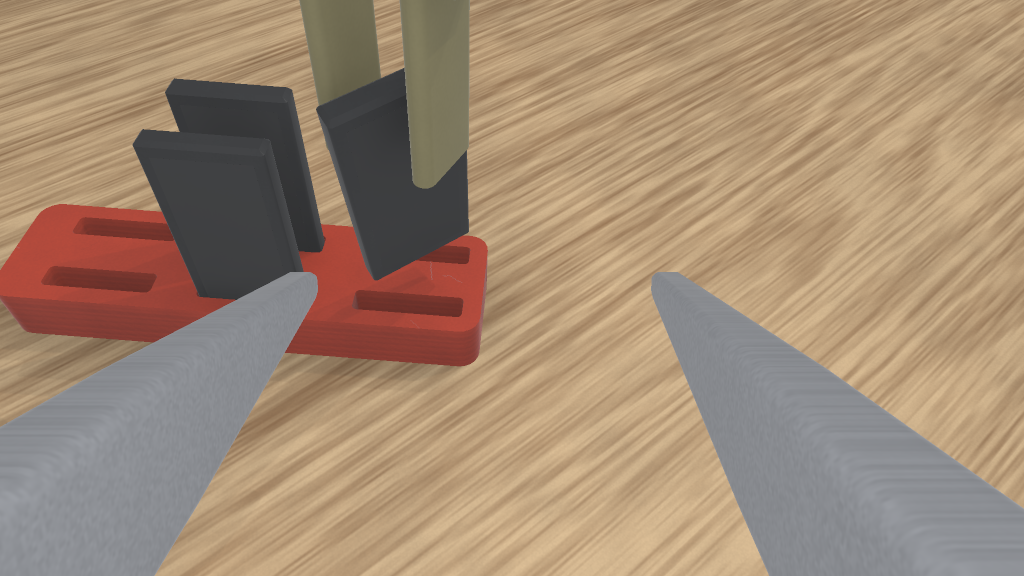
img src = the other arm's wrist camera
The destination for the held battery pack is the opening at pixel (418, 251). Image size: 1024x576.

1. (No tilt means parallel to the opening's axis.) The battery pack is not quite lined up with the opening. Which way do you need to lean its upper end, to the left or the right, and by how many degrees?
To the right, 2°
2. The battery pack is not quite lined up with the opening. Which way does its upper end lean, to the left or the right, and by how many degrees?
To the left, 2°
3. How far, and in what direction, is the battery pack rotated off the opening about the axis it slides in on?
37 degrees counterclockwise
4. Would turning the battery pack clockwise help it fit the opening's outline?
Yes.
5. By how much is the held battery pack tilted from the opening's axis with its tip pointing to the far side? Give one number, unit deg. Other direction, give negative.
15
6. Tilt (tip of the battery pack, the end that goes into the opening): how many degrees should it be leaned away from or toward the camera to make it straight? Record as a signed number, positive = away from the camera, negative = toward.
-15°
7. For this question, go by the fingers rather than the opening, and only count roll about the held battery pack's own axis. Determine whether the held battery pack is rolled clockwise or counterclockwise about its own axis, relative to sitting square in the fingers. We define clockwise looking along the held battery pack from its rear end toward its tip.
clockwise
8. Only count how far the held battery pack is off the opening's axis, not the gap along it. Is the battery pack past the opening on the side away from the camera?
No
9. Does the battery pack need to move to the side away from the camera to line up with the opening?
Yes
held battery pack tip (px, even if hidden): [418, 249]
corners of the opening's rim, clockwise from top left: [369, 239], [470, 247], [468, 264], [364, 256]
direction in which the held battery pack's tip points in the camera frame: [-0.04, 0.42, 0.91]
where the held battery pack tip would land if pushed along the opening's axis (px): [420, 279]
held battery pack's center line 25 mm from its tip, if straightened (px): [414, 195]
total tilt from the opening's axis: 15°
